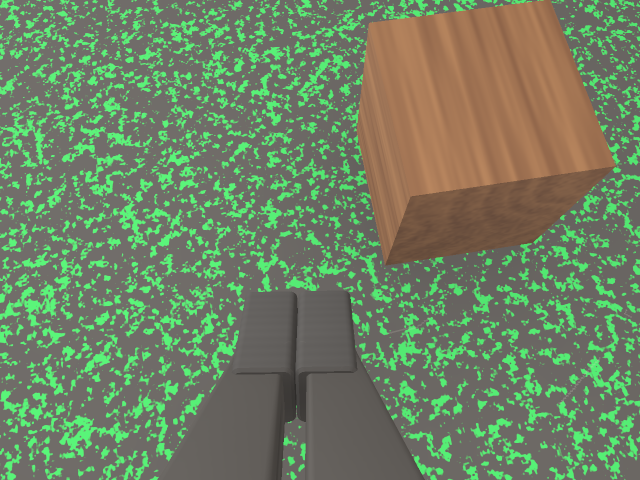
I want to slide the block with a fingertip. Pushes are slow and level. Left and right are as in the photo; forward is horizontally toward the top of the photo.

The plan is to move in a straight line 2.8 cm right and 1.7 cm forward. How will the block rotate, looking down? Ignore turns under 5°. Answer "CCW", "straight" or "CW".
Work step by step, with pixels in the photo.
The push goes from (298, 315) to (441, 233).
In the photo, it goes mostly right.
The center of mass is at (459, 144). Projected to the push's height, it's at (454, 155).
The push's line passes below the center of mass.
Pushing right, below the center of mass, turns it counterclockwise.
Answer: CCW
